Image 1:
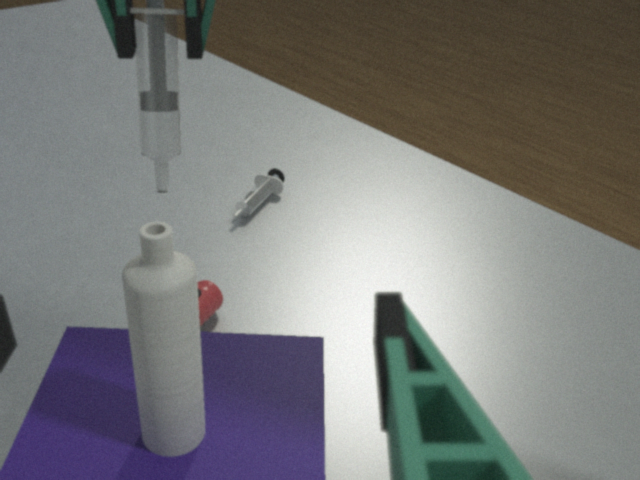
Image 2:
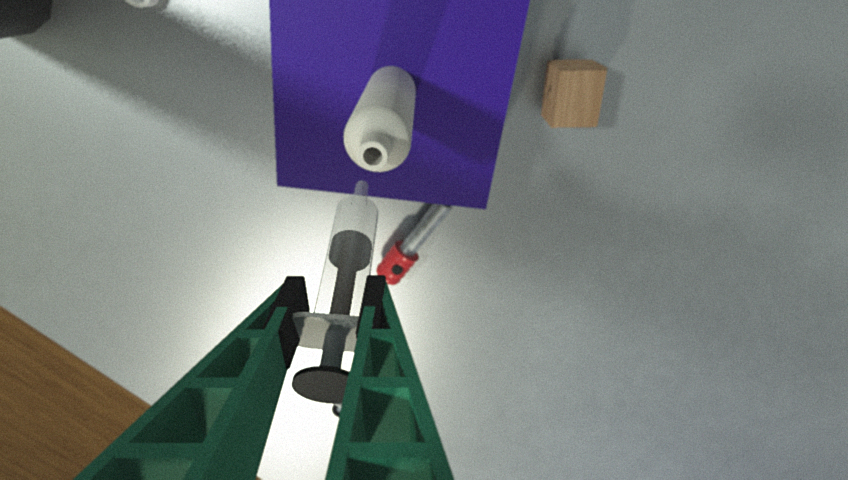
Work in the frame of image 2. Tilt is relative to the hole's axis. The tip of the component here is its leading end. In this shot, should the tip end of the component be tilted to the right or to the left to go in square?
It should be tilted to the right.
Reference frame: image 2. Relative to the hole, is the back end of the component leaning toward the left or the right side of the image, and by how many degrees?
Toward the right side, 4 degrees
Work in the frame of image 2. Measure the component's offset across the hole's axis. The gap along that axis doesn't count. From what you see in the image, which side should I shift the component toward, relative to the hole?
The right
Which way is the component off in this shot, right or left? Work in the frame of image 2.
It's off to the left.
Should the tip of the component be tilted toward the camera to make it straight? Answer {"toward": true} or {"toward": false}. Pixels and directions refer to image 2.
{"toward": false}
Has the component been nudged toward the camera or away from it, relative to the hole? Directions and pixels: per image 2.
Away from it
